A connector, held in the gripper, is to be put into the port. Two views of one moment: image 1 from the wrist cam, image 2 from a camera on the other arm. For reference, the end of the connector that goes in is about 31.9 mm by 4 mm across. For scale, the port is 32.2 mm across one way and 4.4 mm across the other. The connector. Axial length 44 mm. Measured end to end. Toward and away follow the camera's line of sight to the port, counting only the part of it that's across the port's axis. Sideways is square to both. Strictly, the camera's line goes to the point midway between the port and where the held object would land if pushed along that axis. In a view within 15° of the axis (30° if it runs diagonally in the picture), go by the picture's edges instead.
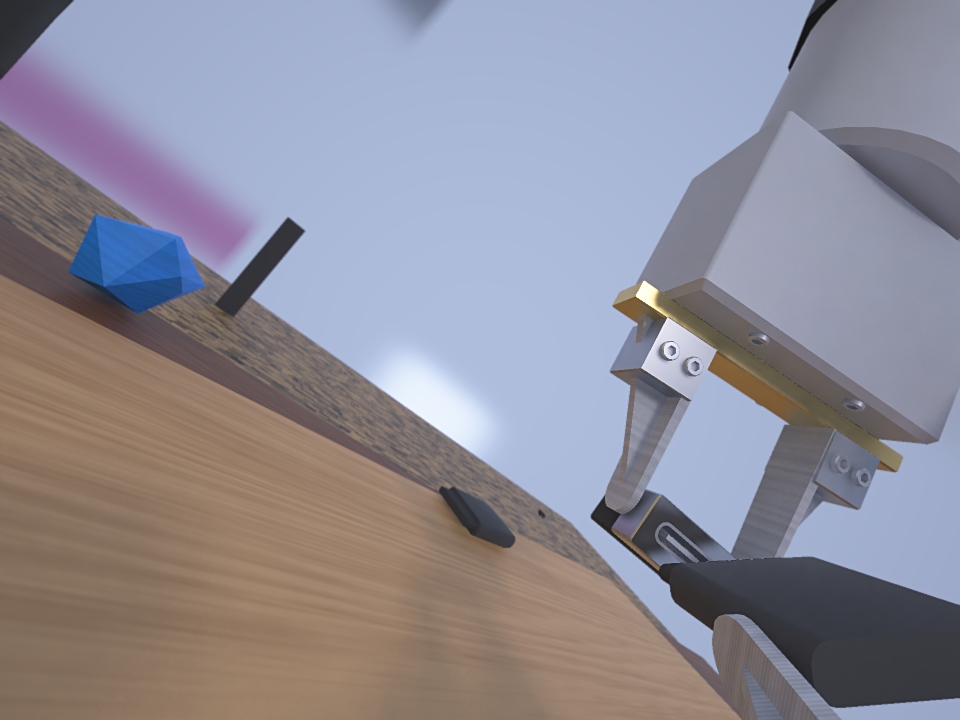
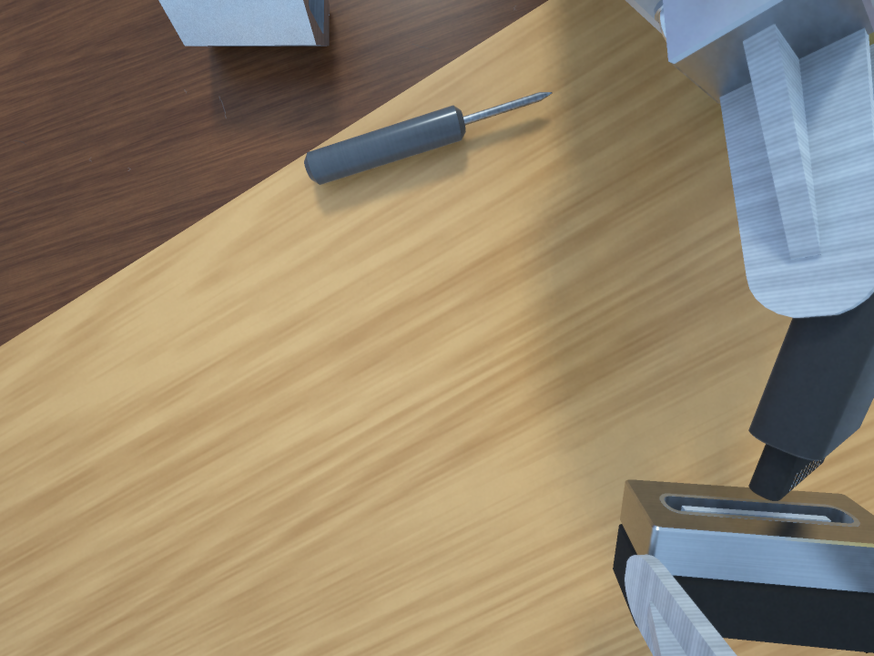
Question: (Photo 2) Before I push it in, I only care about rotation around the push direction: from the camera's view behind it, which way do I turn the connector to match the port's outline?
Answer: Clockwise
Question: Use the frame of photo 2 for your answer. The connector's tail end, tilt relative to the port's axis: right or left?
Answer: right
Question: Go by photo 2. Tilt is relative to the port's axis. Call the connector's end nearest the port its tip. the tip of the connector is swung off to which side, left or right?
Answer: left
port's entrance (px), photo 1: (704, 567)
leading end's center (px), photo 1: (723, 569)
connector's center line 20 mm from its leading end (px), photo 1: (788, 600)
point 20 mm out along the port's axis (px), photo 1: (770, 604)
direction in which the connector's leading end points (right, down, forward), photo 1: [-0.07, 0.17, 0.98]
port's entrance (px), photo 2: (755, 509)
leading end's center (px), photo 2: (789, 473)
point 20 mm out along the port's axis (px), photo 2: (778, 410)
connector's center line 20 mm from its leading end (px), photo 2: (834, 369)
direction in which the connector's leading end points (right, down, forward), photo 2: [-0.16, 0.96, 0.24]
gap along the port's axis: 8.6 mm
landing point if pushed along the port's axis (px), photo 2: (778, 515)
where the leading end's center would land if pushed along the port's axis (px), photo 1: (698, 556)
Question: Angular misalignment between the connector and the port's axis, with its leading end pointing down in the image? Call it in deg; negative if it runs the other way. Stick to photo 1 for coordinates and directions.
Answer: 1
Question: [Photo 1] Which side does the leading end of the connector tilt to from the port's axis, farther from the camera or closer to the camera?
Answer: farther
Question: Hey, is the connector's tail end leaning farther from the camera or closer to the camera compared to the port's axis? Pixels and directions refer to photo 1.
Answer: closer
